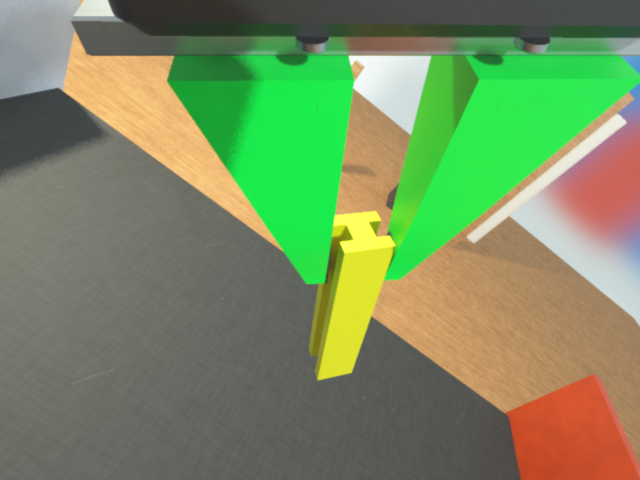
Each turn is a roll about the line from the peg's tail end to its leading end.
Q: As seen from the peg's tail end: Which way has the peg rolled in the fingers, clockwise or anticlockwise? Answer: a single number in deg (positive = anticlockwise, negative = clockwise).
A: 11
